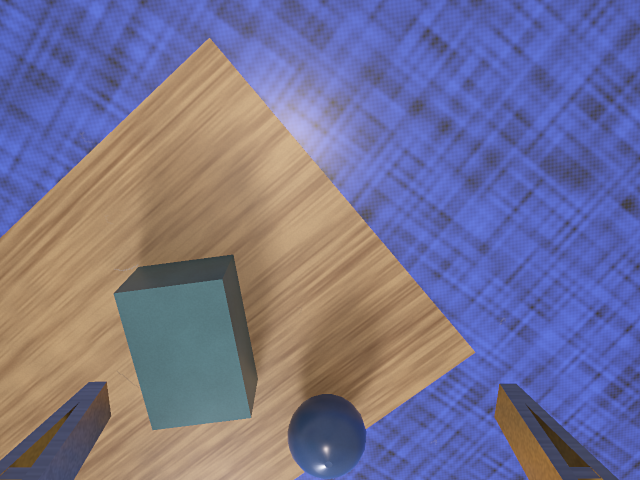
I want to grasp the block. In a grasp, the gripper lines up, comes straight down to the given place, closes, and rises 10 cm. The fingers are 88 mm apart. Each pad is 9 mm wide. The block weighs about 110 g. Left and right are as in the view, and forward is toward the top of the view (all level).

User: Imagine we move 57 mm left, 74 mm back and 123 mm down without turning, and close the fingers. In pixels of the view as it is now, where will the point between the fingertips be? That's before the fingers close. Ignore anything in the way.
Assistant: (196, 376)

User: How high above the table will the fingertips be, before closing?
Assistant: 17 mm

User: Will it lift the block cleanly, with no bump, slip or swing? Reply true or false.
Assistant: true
